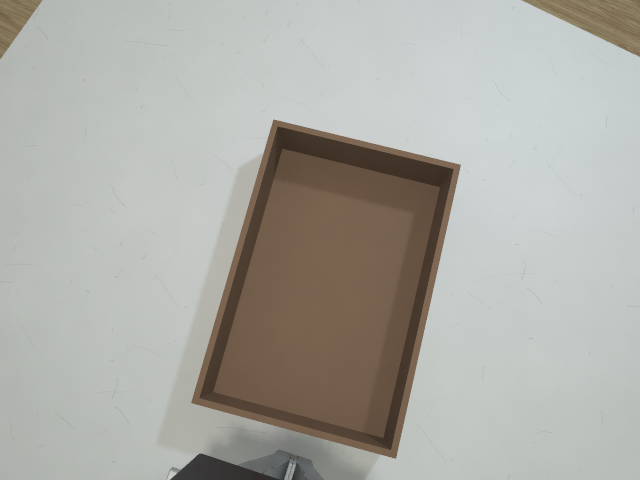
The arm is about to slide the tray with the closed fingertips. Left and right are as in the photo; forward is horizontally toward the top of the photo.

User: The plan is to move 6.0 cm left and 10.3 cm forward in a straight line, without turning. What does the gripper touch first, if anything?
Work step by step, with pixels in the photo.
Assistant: Path of the gripper's tip: [290, 468] to [206, 310]
Height above the table: 0.5 cm to 0.5 cm
After 2.7 cm, a finger hits the tray at [240, 416].
Answer: The tray
